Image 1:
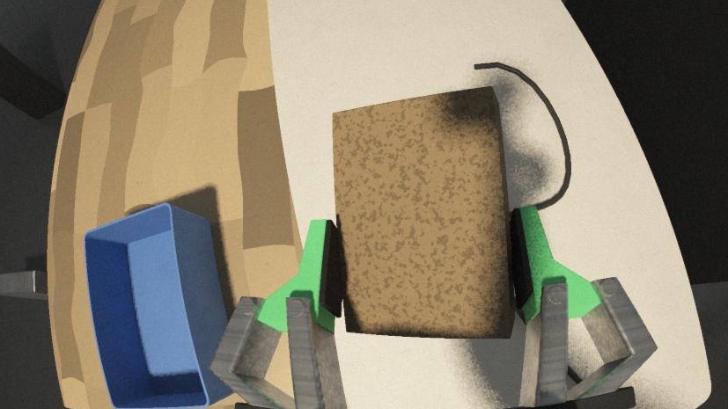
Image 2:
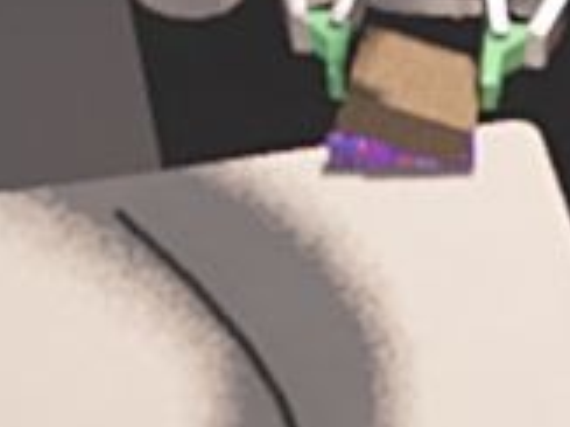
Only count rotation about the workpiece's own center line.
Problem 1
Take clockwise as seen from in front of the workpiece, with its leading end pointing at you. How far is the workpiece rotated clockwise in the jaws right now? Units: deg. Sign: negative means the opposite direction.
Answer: +15
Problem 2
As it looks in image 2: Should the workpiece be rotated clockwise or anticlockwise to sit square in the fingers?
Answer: anticlockwise
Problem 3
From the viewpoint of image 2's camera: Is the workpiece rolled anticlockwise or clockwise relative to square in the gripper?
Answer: clockwise
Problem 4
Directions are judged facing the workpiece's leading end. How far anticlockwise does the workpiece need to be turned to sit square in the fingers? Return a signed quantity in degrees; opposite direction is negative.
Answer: +15
